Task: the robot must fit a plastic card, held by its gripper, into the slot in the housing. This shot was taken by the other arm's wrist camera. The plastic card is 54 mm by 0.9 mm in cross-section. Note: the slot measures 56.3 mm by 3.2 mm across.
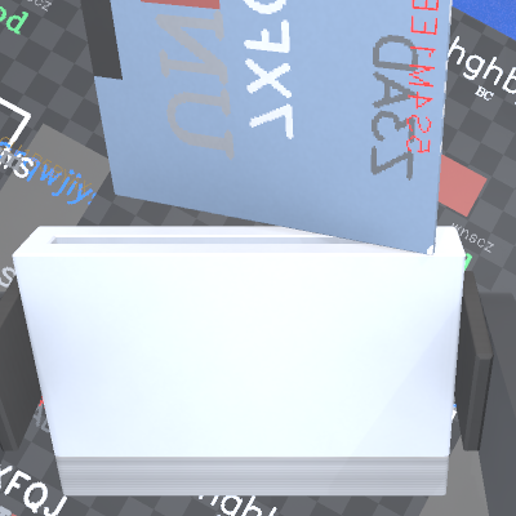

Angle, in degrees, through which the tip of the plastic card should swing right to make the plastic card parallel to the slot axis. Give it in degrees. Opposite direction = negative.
-1
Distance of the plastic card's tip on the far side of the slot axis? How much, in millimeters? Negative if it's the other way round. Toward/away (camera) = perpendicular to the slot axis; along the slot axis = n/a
+3.9
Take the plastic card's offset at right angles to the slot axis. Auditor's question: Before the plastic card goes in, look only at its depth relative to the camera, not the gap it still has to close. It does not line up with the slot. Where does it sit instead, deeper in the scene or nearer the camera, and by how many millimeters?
Deeper in the scene, 3.9 mm
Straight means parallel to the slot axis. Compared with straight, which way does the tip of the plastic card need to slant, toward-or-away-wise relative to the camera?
Toward the camera
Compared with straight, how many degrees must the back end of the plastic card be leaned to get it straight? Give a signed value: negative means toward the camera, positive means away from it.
+6°
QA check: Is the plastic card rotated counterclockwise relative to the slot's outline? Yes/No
No
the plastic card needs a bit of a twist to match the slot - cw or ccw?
ccw
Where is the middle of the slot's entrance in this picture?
(242, 239)
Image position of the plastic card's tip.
(263, 222)
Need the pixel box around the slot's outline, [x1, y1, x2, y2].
[48, 235, 433, 243]
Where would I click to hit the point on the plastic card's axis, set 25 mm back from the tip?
(252, 52)
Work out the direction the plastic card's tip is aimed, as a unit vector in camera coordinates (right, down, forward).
[0.00, 0.82, 0.57]
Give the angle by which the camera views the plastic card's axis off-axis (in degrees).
64 degrees
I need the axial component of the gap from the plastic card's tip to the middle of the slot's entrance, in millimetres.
1.1 mm
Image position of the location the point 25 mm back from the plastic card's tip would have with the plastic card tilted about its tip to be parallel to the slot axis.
(255, 48)
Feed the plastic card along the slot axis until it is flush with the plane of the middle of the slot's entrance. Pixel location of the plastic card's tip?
(263, 229)
